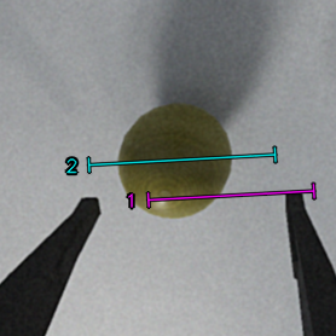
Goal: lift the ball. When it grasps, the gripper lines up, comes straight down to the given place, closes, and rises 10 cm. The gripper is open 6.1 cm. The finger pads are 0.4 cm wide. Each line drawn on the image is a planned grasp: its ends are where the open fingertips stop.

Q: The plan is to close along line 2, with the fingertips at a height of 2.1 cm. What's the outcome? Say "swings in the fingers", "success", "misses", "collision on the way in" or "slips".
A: success
